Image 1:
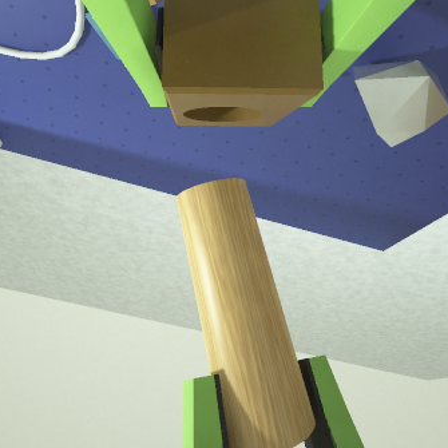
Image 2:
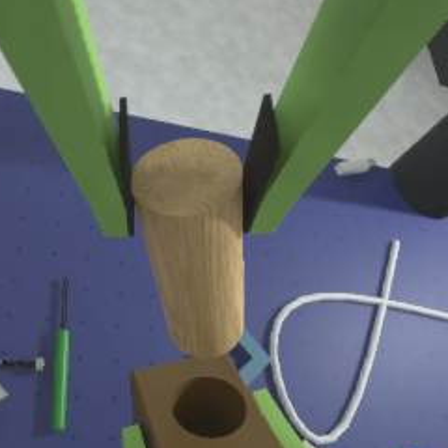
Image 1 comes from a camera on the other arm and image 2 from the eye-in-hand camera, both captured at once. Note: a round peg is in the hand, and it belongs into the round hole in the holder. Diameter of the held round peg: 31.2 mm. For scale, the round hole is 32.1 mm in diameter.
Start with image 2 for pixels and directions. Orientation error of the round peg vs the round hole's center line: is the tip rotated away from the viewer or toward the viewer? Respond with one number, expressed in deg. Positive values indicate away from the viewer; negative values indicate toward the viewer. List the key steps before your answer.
If it were straight, the round peg would be seen about 49° from end-on
It's seen about 30° from end-on
Its back end leans 49 - 30 = 19° toward the viewer, so its tip points away from the viewer
So: 19
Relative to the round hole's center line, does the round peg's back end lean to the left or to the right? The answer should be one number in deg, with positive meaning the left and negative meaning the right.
5
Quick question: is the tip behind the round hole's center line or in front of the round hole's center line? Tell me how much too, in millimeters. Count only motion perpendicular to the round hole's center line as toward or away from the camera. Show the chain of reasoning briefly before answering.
Image 2: tip at (205, 324), round hole at (208, 405)
Image 1: tip at (211, 190), round hole at (222, 115)
Let g be the gap along the axis, d the offset away from image 2's camera, and s the offset to the right in image 2
s ≈ -3.5 mm
In image 2 it looks 32.4 mm out along the axis: 0.64 g + 0.77 d + 0.01 s = 32.4
In image 1 it looks 33.3 mm out along the axis: 0.98 g + 0.16 d - 0.09 s = 33.3
Solving: g = 31.0 mm, d = 16.4 mm
So: behind, 16.4 mm
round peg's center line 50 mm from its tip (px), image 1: (242, 317)
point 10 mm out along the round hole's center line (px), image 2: (209, 389)
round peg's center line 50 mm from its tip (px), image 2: (195, 249)
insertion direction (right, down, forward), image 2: [0.02, 0.84, 0.54]
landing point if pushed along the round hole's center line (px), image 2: (202, 375)
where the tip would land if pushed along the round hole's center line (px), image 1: (211, 121)
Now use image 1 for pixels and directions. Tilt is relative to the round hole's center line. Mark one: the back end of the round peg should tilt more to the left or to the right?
left
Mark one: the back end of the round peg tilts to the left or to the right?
right
